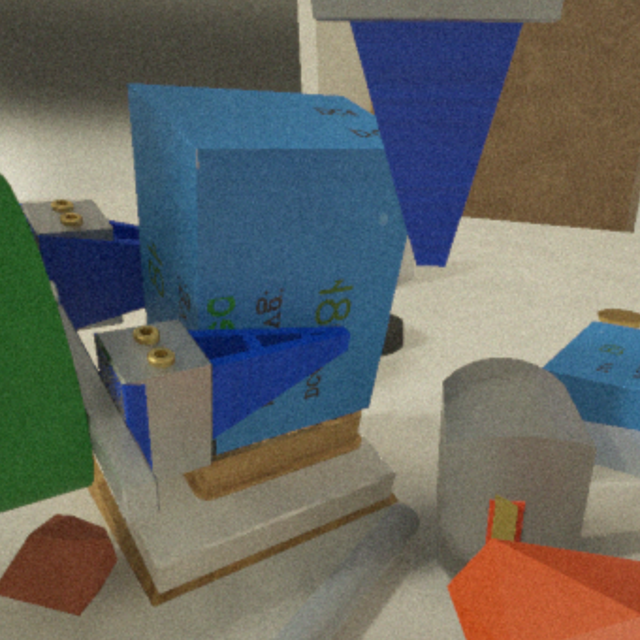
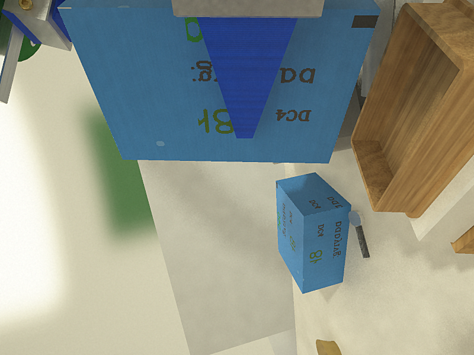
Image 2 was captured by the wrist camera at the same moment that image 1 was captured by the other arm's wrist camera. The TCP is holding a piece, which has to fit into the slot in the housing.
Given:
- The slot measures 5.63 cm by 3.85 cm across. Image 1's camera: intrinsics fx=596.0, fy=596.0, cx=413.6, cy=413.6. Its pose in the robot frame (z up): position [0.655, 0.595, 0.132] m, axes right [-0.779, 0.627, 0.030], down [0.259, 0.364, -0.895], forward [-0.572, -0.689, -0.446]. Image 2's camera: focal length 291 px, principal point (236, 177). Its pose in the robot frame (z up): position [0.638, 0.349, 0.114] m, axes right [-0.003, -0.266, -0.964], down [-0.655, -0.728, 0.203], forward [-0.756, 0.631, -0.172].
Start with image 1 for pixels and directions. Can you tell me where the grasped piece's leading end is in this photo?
(263, 393)
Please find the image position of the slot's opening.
(262, 399)
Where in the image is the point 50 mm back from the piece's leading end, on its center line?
(274, 246)
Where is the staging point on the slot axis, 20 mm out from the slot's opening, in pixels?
(265, 353)
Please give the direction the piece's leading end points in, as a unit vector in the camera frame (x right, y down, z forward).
[-0.22, 0.75, 0.63]
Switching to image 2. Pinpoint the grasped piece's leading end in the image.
(337, 73)
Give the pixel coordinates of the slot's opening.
(387, 116)
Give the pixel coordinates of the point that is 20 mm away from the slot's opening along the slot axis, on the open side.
(330, 115)
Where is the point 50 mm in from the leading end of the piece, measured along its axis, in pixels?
(200, 71)
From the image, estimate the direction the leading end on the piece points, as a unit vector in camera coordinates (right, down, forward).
[1.00, 0.02, -0.02]
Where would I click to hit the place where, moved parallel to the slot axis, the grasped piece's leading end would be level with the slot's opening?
(383, 73)
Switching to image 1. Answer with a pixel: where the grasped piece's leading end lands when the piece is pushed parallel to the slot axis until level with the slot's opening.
(260, 432)
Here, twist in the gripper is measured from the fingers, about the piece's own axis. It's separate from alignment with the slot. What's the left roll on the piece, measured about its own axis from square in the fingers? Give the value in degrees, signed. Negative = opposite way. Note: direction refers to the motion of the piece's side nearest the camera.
0
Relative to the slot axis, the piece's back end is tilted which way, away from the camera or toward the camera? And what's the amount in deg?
0°
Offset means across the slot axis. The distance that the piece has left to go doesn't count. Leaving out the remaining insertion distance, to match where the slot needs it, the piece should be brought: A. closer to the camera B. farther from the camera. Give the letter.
B
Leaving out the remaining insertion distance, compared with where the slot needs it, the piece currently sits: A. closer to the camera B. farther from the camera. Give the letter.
A
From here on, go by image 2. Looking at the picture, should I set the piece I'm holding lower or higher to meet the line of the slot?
lower
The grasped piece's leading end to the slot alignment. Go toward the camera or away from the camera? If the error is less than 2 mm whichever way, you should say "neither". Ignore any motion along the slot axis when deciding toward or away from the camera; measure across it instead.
Toward
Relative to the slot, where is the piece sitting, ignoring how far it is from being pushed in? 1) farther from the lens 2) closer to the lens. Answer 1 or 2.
1
